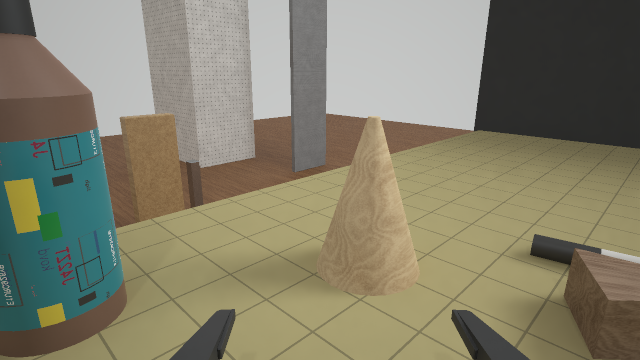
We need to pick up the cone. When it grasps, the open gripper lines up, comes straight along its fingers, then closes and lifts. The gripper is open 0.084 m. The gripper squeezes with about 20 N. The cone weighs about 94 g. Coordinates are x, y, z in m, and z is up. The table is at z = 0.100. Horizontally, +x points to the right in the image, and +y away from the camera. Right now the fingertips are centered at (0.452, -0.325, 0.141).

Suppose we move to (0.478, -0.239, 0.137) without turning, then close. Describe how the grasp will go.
It slips out as the fingers close.

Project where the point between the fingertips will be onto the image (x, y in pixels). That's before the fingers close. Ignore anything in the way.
(377, 230)

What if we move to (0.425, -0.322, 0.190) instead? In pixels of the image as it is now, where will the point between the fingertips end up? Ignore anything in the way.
(270, 192)
